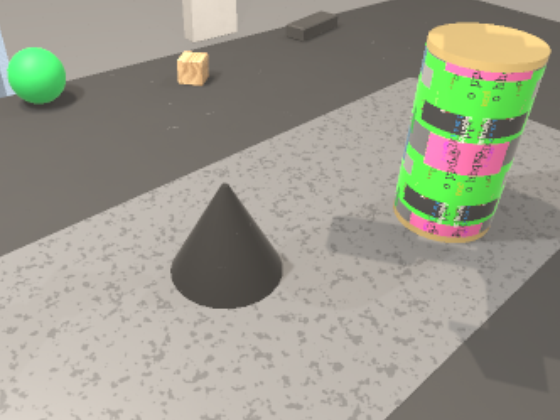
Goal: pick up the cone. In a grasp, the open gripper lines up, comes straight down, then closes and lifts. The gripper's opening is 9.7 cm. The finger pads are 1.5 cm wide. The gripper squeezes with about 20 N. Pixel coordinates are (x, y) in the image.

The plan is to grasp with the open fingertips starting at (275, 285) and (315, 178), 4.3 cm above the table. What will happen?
The fingers miss it, and close on air.
